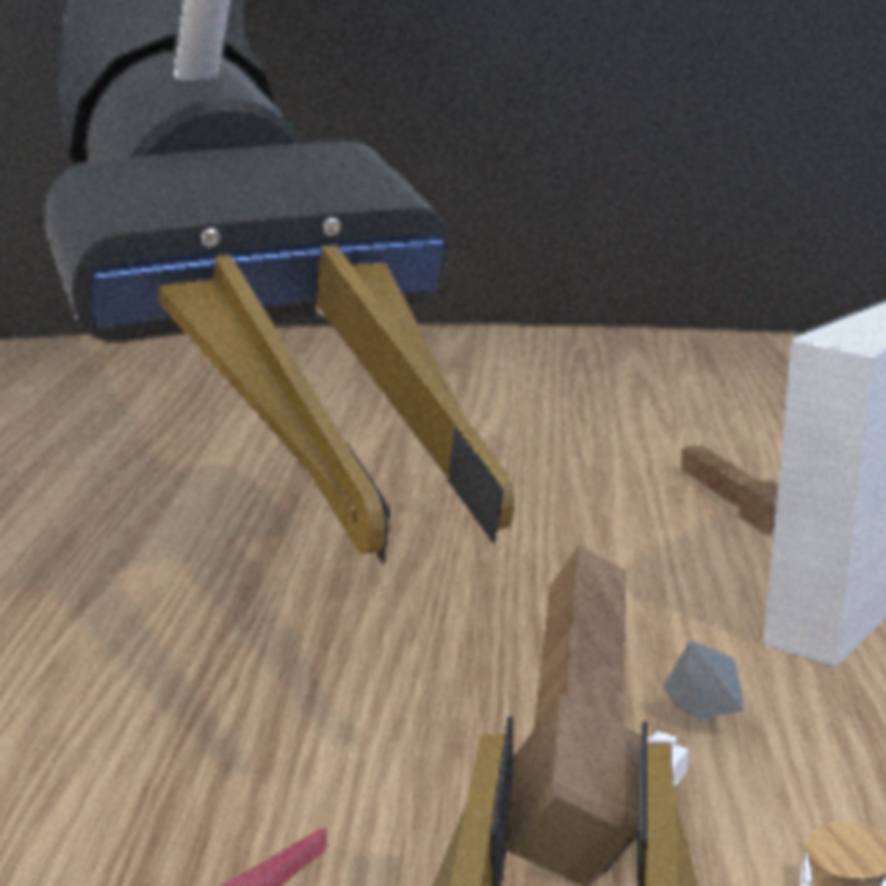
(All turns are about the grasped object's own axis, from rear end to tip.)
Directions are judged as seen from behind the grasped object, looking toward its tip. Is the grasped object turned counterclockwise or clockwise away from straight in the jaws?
clockwise
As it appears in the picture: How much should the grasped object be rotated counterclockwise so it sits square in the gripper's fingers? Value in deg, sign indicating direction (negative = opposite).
30.6
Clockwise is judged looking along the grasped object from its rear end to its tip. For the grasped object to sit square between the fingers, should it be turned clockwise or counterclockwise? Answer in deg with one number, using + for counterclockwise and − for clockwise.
30.6
